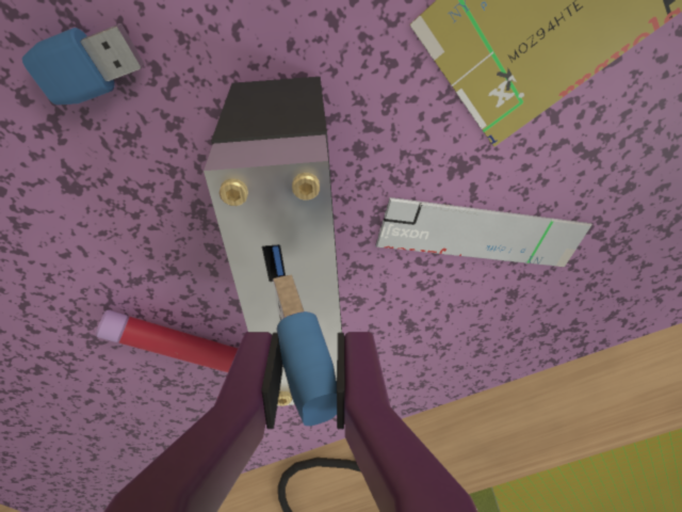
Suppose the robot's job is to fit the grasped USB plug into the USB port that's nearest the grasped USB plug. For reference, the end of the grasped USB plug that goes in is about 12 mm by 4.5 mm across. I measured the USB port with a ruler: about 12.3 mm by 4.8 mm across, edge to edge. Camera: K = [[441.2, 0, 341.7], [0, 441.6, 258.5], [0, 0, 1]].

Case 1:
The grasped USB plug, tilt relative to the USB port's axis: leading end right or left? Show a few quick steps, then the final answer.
Leading end at (283, 291)
20 mm back along its center line: (306, 365)
If it were straight, that would be at (281, 359)
The difference has a component of 26.7 px right
At about 4.87 px/mm, that's 26.7 / 4.87 = 5.5 mm
Its rear end leans asin(5.5 / 20) = 16° that way, so its leading end points left
Answer: Left
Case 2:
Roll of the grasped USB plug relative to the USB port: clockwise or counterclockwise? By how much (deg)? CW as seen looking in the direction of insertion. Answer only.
Clockwise, 4 degrees
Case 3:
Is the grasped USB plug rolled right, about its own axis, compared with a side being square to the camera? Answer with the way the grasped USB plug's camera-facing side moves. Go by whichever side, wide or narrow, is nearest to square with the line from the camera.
Yes
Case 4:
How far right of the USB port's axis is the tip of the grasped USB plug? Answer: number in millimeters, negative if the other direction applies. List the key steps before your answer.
Leading end at (283, 291), USB port at (274, 263)
Gap along the axis ≈ 11.8 mm
Pushed straight in, it lands at (284, 259)
Its miss has a component of 10.2 px right
Scale that way ≈ 3.91 px/mm
Offset = 10.2 / 3.91 = 2.6 mm
Answer: 2.6
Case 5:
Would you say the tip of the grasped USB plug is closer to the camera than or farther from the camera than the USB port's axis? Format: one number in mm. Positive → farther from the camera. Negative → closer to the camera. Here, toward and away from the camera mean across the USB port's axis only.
-1.6
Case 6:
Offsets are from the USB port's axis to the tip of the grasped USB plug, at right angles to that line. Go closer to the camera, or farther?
Farther.
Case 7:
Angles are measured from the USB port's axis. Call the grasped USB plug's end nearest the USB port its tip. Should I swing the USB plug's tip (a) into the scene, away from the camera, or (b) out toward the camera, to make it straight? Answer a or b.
a
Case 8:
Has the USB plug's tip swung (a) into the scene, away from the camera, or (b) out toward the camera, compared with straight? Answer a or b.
b
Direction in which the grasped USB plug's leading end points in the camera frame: [-0.32, -0.74, 0.59]
